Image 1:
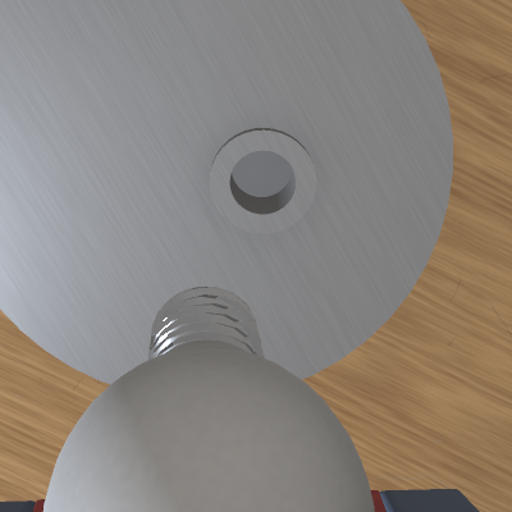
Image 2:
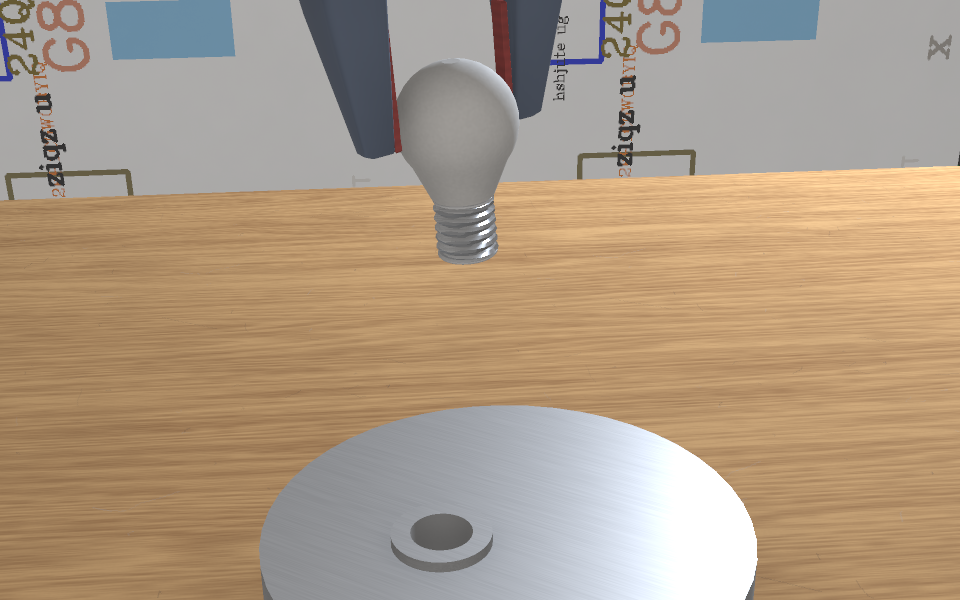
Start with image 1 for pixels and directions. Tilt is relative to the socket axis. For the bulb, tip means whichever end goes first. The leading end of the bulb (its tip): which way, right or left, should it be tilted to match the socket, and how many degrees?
Right, 4°
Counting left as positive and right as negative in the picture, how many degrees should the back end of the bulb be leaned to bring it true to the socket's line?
4°
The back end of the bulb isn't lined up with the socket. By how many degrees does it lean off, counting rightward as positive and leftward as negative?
+4°
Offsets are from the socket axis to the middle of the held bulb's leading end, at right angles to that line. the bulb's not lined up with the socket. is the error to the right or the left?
to the left
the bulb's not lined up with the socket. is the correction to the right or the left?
to the right
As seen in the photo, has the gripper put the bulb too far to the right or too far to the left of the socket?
It has put it too far to the left.
